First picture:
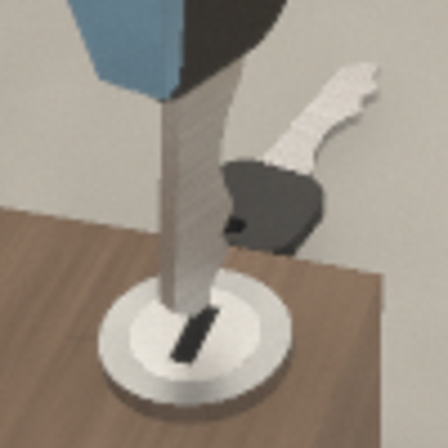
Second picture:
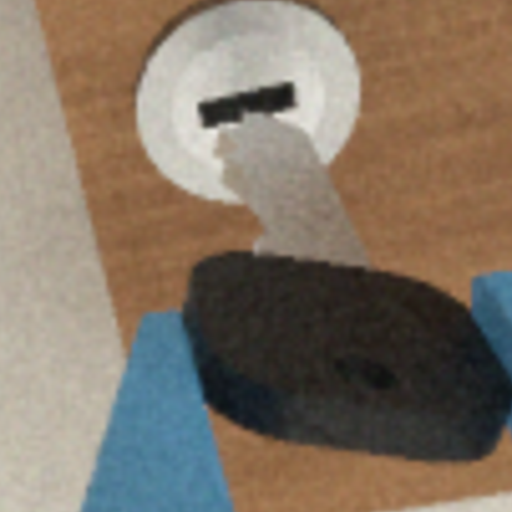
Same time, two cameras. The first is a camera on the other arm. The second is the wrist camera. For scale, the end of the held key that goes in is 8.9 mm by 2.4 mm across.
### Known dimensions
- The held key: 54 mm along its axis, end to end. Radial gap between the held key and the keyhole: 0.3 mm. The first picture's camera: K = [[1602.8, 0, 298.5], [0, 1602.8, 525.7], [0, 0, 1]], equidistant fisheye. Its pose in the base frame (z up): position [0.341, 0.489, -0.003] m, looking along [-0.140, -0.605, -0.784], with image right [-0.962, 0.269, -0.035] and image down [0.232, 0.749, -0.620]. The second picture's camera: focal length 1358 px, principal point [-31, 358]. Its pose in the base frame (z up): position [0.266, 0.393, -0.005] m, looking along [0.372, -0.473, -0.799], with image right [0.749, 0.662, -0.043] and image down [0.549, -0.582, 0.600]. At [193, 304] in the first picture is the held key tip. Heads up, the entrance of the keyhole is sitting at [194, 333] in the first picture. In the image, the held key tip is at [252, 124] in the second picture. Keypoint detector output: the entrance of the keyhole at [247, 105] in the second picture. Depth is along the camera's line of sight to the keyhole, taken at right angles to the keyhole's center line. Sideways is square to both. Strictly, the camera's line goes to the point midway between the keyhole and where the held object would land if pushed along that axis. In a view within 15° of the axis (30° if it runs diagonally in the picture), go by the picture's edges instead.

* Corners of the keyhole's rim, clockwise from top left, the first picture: [196, 302], [221, 307], [193, 365], [166, 360]
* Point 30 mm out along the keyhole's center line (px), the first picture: [170, 120]
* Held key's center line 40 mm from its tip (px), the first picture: [206, 15]
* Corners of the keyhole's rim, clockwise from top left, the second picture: [196, 102], [294, 80], [298, 108], [201, 129]
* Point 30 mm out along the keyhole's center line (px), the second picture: [291, 273]
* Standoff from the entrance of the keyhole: 4.6 mm
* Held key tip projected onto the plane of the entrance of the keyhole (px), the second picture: [247, 103]
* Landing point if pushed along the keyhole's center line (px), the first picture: [196, 334]

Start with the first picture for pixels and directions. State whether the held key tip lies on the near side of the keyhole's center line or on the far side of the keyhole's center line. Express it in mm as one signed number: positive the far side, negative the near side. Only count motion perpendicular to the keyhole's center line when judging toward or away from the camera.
-0.1

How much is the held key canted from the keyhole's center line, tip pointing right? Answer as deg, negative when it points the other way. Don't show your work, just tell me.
-6.0

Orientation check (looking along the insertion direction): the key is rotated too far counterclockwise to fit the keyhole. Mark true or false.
False

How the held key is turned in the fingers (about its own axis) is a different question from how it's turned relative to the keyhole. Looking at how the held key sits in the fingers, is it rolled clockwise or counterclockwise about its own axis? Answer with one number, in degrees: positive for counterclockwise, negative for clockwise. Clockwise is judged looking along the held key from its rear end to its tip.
-15.8

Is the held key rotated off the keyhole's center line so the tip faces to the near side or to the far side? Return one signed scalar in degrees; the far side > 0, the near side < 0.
+4.6

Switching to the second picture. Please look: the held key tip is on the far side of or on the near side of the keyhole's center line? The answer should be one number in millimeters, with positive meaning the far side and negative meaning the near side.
-0.2
